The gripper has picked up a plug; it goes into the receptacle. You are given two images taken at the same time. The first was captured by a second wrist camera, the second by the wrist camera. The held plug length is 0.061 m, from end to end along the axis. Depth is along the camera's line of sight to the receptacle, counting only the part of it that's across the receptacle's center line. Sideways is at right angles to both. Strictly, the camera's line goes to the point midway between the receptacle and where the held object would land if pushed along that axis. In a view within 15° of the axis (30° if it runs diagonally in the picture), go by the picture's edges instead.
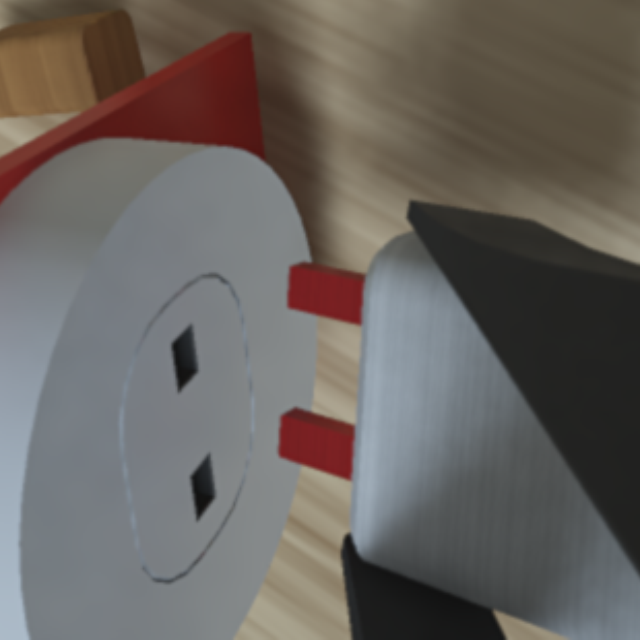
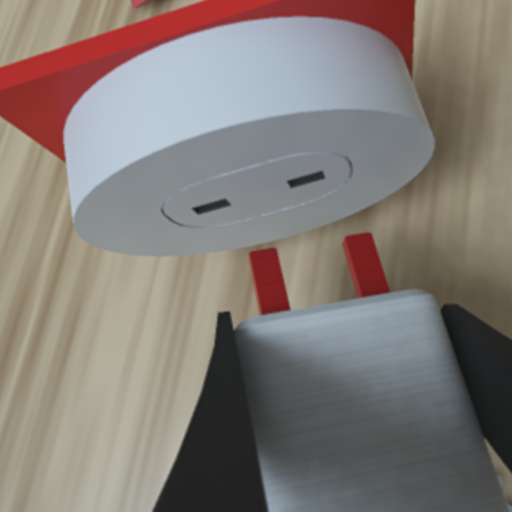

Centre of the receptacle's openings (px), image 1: x=194, y=423
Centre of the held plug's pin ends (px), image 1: x=288, y=357
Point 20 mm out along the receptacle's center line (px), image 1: x=318, y=452
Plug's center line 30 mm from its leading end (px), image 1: x=481, y=409
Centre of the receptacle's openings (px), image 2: x=258, y=193
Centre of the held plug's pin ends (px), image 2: x=309, y=244
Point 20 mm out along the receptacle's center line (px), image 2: x=280, y=281
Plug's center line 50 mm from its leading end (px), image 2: x=373, y=493
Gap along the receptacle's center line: 1.16 cm
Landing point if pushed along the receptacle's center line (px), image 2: x=296, y=196
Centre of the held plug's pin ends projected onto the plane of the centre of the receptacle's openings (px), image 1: x=221, y=344
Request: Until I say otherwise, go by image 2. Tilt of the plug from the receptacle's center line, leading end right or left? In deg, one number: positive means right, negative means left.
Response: 0.8
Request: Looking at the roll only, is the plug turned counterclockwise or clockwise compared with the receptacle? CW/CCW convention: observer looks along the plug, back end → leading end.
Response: Clockwise
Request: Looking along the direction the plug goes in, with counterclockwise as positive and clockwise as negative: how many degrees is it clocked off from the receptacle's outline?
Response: -16.6°
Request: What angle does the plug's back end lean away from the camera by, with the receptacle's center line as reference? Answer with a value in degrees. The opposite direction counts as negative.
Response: -5.9
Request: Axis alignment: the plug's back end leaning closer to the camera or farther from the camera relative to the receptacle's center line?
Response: Closer
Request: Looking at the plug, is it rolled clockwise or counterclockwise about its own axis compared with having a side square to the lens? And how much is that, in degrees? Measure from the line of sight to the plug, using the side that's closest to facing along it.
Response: Clockwise, 12.8°
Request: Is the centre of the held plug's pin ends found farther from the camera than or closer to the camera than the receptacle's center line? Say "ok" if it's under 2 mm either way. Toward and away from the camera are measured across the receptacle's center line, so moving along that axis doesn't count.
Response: Farther
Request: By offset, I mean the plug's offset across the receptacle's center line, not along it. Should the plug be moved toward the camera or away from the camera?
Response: toward the camera
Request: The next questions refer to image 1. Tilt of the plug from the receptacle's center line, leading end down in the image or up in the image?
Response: Up
